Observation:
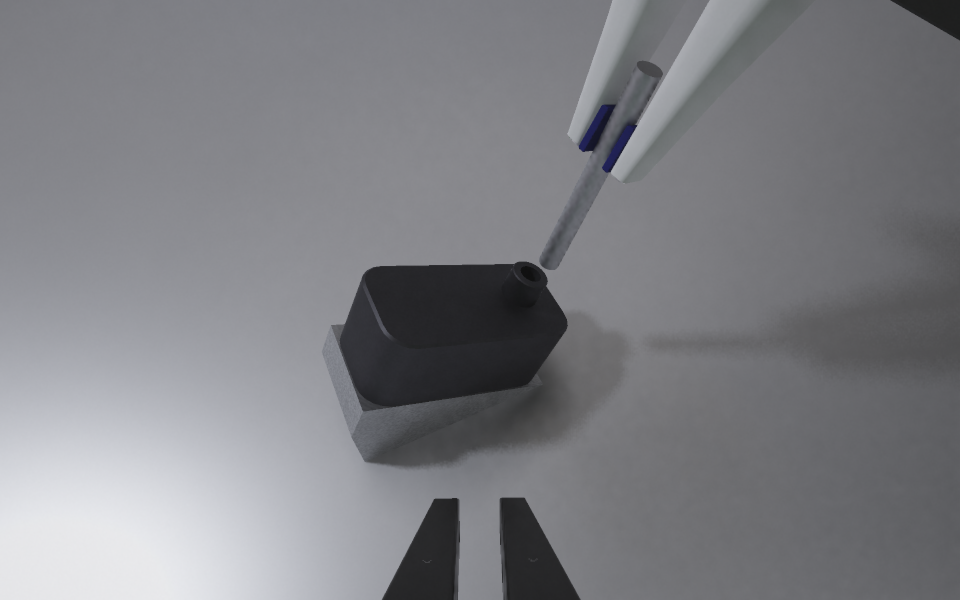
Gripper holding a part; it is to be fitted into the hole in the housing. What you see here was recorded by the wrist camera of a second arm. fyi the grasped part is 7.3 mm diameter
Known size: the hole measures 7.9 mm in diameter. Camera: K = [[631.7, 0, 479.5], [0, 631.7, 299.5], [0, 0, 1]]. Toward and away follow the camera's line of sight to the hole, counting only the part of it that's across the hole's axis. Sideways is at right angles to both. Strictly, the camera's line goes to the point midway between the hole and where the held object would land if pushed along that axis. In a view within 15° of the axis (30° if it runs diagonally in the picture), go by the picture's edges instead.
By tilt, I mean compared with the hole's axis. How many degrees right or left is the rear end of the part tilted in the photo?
3° left.
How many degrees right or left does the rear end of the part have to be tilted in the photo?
3° right.
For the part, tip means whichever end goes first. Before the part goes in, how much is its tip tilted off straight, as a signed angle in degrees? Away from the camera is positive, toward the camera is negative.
+10°
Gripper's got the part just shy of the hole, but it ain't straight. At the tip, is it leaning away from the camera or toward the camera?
Away
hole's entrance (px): (530, 273)
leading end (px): (548, 262)
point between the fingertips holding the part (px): (602, 159)
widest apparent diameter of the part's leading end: 21 px
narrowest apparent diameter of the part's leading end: 14 px
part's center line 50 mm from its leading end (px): (608, 147)
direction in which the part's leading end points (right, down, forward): [-0.26, 0.61, 0.75]
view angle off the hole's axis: 56 degrees
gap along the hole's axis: 8 mm
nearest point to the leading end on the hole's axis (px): (540, 257)
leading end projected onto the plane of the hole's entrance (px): (538, 278)
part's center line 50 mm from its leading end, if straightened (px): (623, 139)
